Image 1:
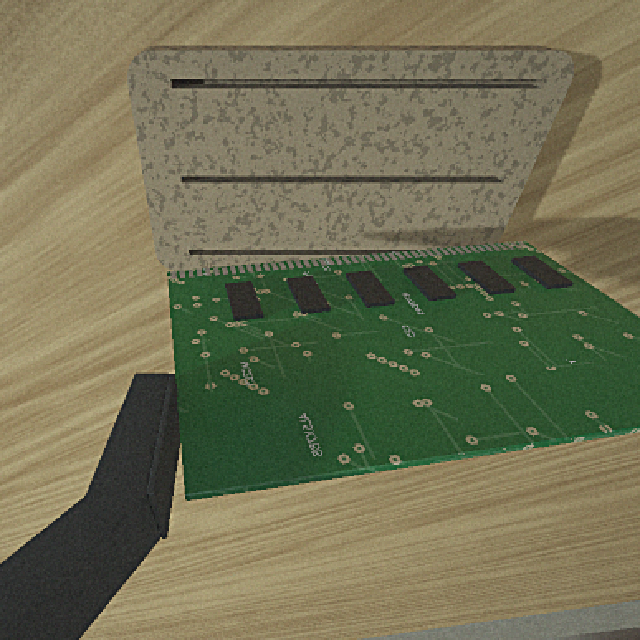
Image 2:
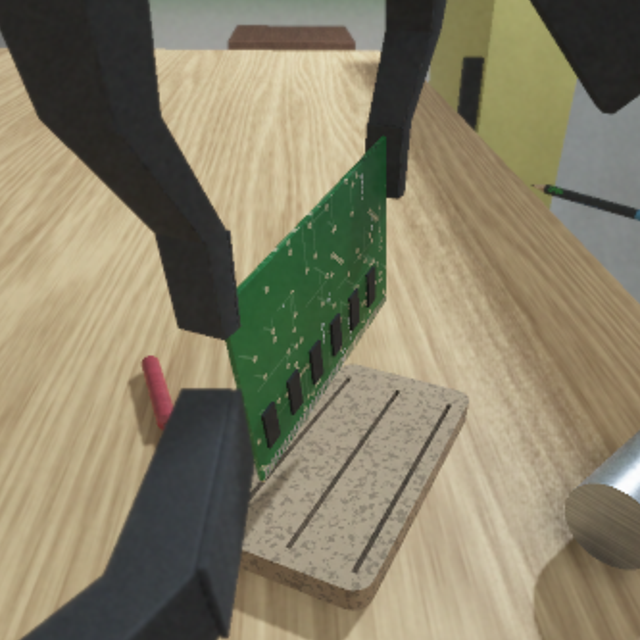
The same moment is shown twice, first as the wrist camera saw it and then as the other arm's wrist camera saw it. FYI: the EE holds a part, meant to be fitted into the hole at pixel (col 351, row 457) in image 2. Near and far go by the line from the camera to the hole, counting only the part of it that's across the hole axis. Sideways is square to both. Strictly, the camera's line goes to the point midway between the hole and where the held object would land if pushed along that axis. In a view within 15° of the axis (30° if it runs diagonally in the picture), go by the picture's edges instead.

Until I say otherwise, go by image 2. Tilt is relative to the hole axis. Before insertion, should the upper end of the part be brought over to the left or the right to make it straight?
right

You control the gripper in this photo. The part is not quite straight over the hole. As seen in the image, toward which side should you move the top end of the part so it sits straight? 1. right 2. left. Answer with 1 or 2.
1

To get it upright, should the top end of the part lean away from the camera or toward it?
away

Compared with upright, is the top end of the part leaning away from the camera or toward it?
toward

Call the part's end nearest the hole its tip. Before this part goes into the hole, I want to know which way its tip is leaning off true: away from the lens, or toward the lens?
Away from the lens

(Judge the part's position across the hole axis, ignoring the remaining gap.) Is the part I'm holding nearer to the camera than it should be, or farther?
It's farther than it should be.

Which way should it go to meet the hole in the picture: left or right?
Right

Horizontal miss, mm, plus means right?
-7.1 mm
